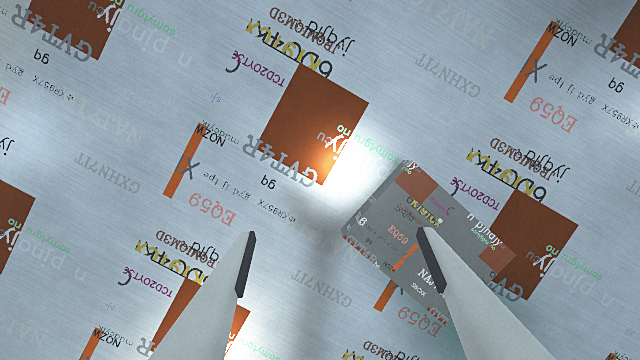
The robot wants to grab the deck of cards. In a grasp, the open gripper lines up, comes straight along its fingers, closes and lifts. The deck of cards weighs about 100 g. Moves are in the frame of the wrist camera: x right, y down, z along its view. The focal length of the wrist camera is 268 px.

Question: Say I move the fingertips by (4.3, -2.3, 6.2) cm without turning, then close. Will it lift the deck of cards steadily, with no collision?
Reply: No.

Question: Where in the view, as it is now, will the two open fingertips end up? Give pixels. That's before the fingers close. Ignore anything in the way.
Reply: (340, 182) and (446, 179)

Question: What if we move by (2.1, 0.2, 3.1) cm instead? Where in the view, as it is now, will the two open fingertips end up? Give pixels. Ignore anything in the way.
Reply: (306, 228) and (434, 225)

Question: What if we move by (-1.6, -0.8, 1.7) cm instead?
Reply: (232, 212) and (373, 208)

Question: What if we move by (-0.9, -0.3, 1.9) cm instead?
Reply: (246, 222) and (385, 219)

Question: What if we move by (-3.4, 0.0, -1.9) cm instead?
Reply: (155, 245) and (346, 241)

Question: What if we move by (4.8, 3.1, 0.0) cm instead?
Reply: (360, 302) and (521, 299)

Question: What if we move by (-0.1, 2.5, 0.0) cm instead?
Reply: (252, 289) and (413, 286)

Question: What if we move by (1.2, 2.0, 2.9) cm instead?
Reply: (289, 260) and (419, 257)
